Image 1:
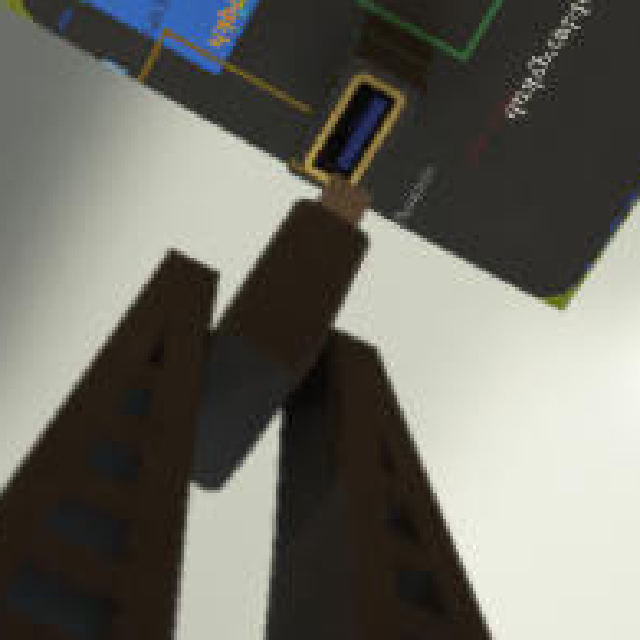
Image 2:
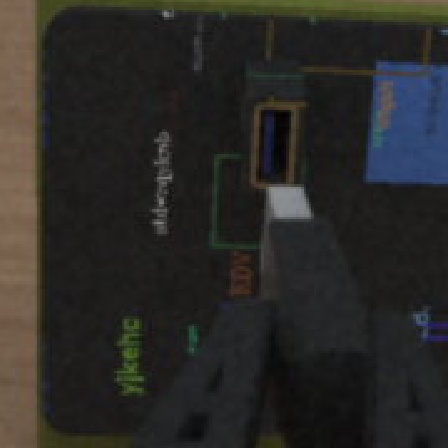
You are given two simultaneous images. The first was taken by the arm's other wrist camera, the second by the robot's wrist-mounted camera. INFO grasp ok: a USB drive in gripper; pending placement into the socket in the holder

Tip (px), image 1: (323, 231)
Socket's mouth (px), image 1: (354, 132)
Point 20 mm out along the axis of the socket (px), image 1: (333, 199)
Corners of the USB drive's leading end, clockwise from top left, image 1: (334, 170), (374, 195), (313, 290), (274, 266)
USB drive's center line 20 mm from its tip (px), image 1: (276, 316)
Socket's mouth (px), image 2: (274, 146)
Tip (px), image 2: (281, 228)
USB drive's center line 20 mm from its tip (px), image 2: (304, 311)
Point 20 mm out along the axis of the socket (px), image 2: (278, 201)
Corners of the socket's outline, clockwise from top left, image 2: (260, 108), (292, 109), (287, 184), (255, 183)
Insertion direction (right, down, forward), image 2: [-0.12, -0.28, 0.95]
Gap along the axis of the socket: 28 mm
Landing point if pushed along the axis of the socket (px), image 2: (273, 146)
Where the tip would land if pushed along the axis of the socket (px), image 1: (354, 132)
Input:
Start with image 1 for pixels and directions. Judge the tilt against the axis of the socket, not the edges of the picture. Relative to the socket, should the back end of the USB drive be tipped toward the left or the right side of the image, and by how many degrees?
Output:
Toward the right side, 5 degrees
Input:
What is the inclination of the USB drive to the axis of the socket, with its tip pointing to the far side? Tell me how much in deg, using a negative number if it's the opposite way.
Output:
1
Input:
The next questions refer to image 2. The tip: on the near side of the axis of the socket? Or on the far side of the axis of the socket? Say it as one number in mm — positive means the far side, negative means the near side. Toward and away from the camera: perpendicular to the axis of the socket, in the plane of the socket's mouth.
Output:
0
